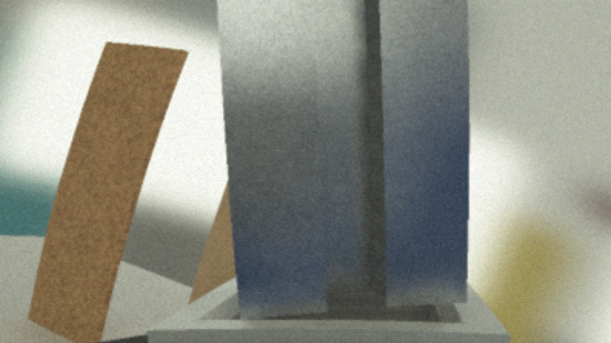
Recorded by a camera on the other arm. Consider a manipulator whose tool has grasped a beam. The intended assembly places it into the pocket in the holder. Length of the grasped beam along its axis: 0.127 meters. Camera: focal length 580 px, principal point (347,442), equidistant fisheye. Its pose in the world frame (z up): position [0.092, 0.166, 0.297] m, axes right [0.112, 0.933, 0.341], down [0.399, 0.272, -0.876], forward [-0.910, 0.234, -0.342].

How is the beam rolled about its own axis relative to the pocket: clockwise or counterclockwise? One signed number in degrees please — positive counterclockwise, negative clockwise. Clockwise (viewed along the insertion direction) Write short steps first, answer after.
Across its tip, its midline runs from (241,292) to (433,277)
Matched to the pocket, that would run from (243,286) to (437,283)
So it's rolled about 14° counterclockwise
=> 14
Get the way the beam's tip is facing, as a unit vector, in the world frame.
[-0.09, 0.38, -0.92]
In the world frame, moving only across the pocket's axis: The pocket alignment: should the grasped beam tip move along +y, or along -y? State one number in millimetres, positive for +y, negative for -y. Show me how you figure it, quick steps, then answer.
Move right ≈ -0.1 mm, along [0.10, 0.93, 0.34]
Move to the far side ≈ 0.0 mm, along [-1.00, 0.09, 0.05]
y: -0.1 × 0.93 + 0.0 × 0.09 = -0.1 mm
=> -0.1
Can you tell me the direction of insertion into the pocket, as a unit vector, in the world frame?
[-0.02, 0.34, -0.94]
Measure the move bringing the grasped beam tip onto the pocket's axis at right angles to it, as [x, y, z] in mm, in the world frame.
[-0.1, -0.1, 0.0]
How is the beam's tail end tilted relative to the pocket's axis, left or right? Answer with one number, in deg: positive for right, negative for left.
-2
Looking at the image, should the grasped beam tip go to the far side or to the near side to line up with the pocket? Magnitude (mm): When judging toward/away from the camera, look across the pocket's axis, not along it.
0.0 mm
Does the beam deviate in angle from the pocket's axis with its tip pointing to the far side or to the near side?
far side
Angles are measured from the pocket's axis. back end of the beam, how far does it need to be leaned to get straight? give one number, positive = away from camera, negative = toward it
+5°
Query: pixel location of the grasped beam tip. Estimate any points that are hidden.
(339,283)
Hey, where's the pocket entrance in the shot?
(338,296)
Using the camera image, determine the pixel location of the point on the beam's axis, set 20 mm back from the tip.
(334,153)
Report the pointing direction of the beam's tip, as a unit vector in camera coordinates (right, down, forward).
[0.03, 0.87, 0.49]
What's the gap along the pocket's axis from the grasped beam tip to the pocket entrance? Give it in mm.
2.0 mm
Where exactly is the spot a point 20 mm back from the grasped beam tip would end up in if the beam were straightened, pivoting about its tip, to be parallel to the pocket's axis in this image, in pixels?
(338,153)
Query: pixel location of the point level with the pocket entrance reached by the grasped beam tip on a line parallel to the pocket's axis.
(339,296)
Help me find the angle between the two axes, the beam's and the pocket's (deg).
5
